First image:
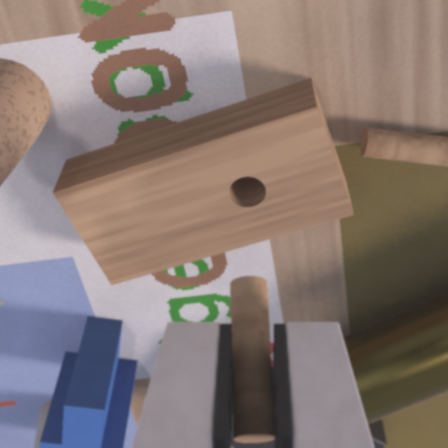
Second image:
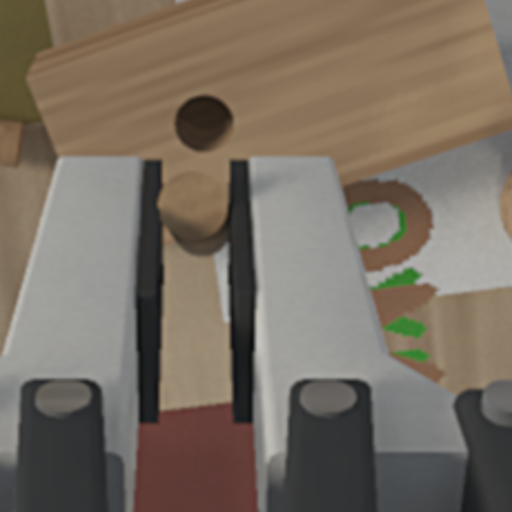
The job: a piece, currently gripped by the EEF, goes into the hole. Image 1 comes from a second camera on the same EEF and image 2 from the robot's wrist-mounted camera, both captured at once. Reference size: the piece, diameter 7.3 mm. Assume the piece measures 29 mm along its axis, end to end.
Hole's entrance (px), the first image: x=247, y=192
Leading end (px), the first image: x=248, y=283
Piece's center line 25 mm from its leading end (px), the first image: x=253, y=413
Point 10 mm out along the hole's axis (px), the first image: x=247, y=216
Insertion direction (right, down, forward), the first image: [-0.01, -0.57, 0.82]
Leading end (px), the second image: x=202, y=228
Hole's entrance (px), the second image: x=204, y=123
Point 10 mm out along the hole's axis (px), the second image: x=203, y=144
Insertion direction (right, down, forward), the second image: [0.01, -0.38, 0.93]
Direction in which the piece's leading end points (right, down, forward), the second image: [0.04, 0.06, 1.00]
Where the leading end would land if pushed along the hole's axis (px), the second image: x=204, y=142
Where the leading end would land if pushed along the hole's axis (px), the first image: x=247, y=182
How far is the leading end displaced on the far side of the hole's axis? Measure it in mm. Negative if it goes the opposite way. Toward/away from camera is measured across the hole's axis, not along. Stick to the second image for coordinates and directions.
2.8
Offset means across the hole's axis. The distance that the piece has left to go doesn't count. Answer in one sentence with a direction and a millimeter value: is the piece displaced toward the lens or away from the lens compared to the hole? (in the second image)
It is displaced 2.8 mm away from the lens.
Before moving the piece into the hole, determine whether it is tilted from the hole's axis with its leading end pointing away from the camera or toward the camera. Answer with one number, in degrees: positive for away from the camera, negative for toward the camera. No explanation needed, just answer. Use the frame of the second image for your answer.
25
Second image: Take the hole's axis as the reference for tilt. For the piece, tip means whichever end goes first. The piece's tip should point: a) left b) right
a
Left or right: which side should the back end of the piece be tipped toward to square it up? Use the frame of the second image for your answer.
Right
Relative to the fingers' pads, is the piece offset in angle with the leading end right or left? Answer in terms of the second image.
Right
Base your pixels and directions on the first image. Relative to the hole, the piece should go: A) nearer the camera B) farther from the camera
B
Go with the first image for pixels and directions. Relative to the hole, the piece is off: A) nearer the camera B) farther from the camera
A
